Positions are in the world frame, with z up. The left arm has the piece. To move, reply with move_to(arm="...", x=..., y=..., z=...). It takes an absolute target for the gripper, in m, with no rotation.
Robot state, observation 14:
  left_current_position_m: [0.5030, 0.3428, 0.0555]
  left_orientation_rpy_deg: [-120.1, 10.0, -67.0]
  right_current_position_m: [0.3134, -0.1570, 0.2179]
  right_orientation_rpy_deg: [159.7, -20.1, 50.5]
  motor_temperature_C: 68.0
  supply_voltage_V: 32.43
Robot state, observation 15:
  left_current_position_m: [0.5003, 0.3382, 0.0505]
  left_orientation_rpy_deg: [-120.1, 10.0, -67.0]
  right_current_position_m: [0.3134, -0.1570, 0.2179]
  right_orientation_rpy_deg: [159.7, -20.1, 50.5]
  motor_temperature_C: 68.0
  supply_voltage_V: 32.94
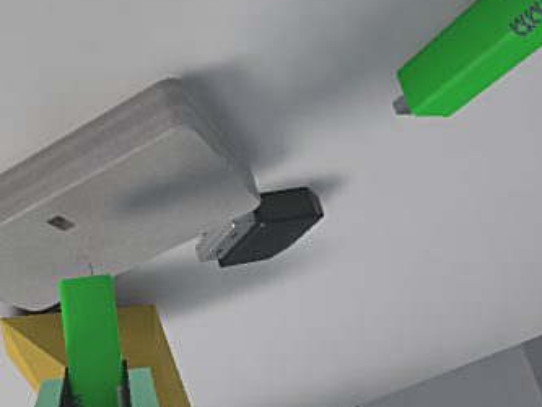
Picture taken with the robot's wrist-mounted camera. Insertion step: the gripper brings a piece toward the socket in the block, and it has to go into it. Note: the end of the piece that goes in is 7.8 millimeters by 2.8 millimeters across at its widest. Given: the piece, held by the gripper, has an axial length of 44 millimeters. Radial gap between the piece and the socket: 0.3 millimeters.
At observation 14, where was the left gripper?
[0.5030, 0.3428, 0.0555]
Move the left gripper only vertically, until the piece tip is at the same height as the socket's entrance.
move_to(arm="left", x=0.5003, y=0.3382, z=0.0403)
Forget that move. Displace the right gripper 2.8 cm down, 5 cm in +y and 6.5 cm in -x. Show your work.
Now at [0.3134, -0.1570, 0.2179]
Move by [-0.0650, 0.0500, -0.0280]
x: 0.3134 - 0.0650 = 0.2484
y: -0.1570 + 0.0500 = -0.1070
z: 0.2179 - 0.0280 = 0.1899
=> move_to(arm="right", x=0.2484, y=-0.1070, z=0.1899)
